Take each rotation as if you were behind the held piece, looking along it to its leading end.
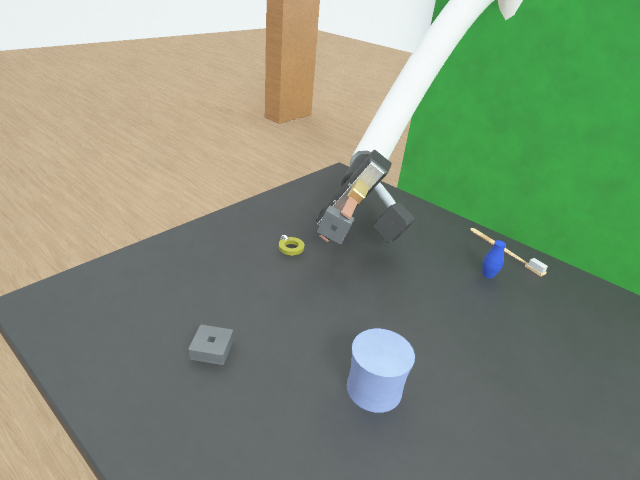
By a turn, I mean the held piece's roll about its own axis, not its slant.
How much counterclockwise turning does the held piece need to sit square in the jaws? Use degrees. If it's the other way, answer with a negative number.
14
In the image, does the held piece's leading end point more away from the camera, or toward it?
toward
